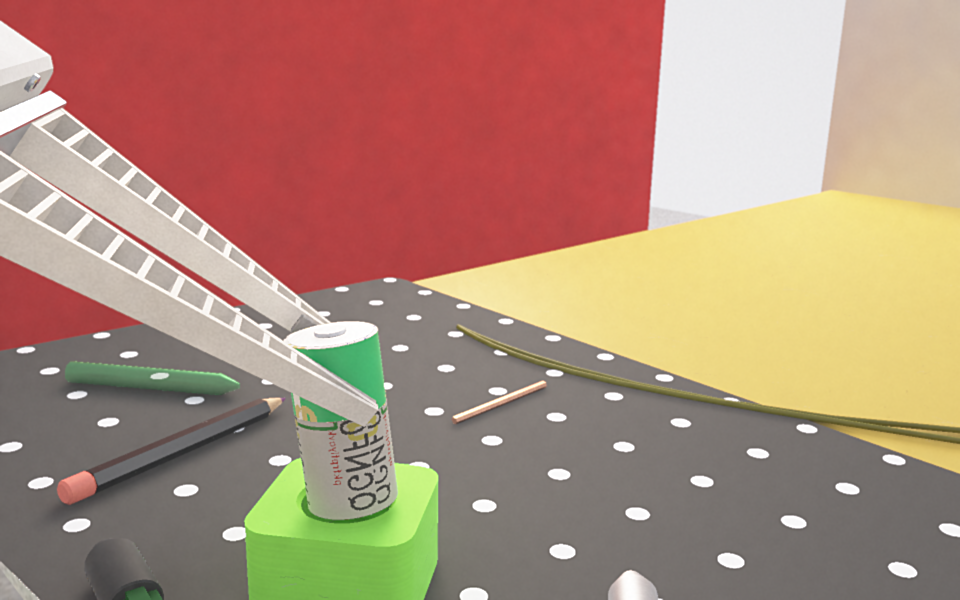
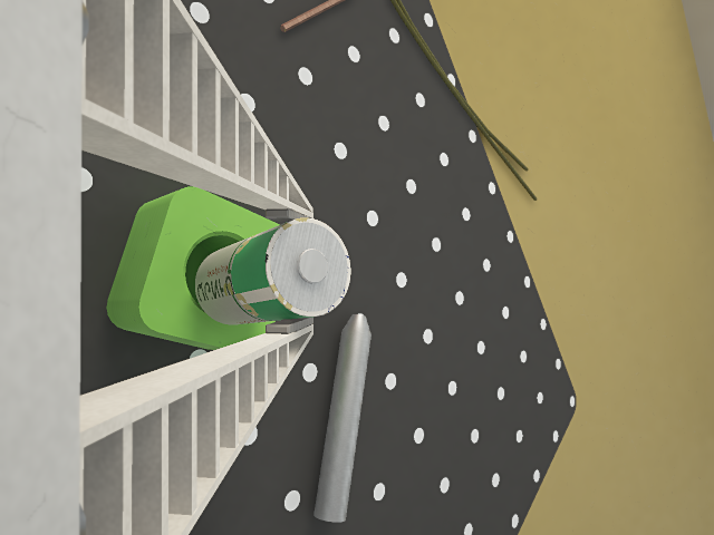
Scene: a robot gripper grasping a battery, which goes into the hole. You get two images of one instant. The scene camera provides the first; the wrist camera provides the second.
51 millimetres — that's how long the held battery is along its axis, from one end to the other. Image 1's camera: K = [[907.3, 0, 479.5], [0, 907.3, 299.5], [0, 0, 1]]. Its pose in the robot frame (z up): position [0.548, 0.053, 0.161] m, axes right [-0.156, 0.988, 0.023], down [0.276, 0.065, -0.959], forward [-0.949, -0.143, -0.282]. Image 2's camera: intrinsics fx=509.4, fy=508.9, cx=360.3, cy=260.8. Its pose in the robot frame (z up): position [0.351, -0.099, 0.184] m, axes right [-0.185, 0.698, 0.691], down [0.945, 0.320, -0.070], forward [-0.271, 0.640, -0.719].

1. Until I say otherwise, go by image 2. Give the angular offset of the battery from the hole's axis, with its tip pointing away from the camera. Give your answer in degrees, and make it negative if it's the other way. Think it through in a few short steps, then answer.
Tip at (232, 286)
50 mm back along its center line: (311, 266)
If it were straight, that would be at (328, 279)
The difference has a component of 15.2 px towards the camera
At about 2.95 px/mm, that's 15.2 / 2.95 = 5.2 mm
Its tail end leans asin(5.2 / 50) = 6° that way, so its tip points away from the camera
=> +6

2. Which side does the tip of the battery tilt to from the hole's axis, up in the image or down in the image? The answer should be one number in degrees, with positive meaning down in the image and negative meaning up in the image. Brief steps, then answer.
Tip at (232, 286)
50 mm back along its center line: (311, 266)
If it were straight, that would be at (328, 279)
The difference has a component of 14.5 px up in the image
At about 3.8 px/mm, that's 14.5 / 3.8 = 3.8 mm
Its tail end leans asin(3.8 / 50) = 4° that way, so its tip points down in the image
=> +4

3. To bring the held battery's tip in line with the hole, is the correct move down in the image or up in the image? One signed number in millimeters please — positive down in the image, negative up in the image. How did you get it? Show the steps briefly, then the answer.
Tip at (232, 286), hole at (224, 274)
Gap along the axis ≈ 1.6 mm
Pushed straight in, it lands at (230, 286)
Its miss has a component of 12.7 px down in the image
Scale that way ≈ 2.96 px/mm
Offset = 12.7 / 2.96 = 4.3 mm
=> -4.3

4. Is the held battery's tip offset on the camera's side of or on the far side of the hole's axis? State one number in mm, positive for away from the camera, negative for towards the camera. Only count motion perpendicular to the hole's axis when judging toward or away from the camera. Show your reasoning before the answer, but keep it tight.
Image 2: tip at (232, 286), hole at (224, 274)
Image 1: tip at (353, 499), hole at (346, 497)
Let g be the gap along the axis, d the offset away from image 2's camera, and s the offset downward in image 2
s ≈ 4.3 mm
In image 2 it looks 2.1 mm out along the axis: 0.49 g + 0.87 d - 0.02 s = 2.1
In image 1 it looks -0.6 mm out along the axis: 0.88 g + 0.03 d - 0.48 s = -0.6
Solving: g = 1.6 mm, d = 1.6 mm
=> +1.6
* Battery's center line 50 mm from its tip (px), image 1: (330, 333)
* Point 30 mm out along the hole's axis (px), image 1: (344, 403)
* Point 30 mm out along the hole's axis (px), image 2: (275, 268)
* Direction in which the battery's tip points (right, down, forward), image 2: [-0.61, 0.14, 0.78]
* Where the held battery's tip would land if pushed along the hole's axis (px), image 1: (353, 504)

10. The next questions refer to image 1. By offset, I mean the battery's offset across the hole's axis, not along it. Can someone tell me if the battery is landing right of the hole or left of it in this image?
It's landing right of it.

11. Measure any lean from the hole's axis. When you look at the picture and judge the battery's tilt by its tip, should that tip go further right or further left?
The tip should go further left.
